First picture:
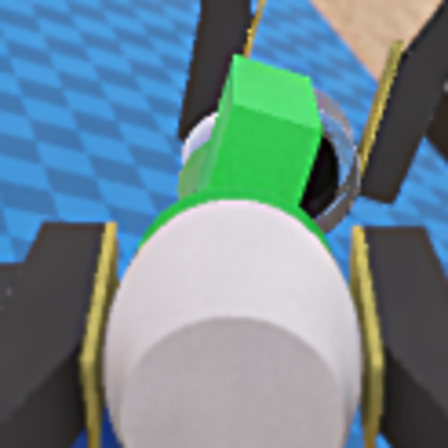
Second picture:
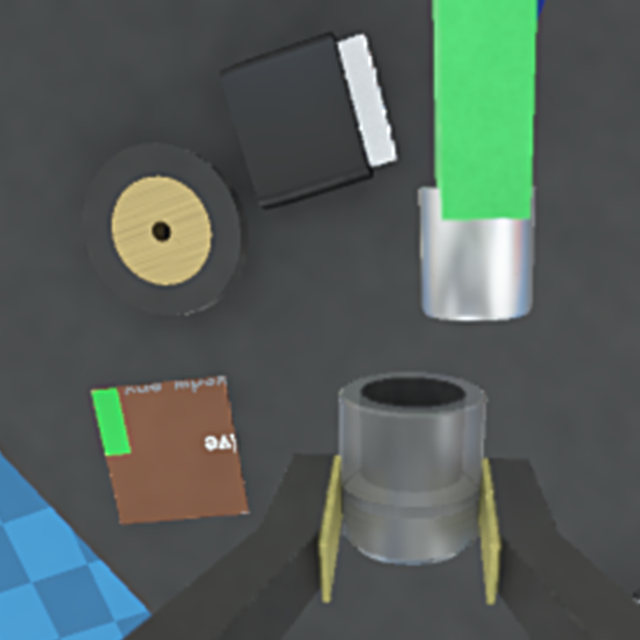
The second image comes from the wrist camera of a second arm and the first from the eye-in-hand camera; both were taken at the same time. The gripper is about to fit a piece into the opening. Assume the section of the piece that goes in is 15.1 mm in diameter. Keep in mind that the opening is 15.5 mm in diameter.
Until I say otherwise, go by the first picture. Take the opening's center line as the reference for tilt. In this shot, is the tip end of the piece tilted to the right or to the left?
It's tilted to the left.
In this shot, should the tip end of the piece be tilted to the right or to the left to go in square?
It should be tilted to the right.
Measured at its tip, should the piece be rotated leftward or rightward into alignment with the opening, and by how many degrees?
Rightward, 1.8°
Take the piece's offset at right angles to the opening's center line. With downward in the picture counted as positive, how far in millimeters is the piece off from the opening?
-4.3 mm
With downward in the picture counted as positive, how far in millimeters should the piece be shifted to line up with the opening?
+4.3 mm
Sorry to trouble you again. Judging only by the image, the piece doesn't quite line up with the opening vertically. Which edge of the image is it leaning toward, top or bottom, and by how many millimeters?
Top, 4.3 mm
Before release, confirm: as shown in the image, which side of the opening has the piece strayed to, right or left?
Left
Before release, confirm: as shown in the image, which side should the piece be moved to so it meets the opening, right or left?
Right
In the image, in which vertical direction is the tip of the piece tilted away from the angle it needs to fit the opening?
Up
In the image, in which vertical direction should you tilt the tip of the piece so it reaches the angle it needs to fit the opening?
Down
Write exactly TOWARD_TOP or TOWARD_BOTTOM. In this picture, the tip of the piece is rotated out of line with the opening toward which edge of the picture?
TOWARD_TOP
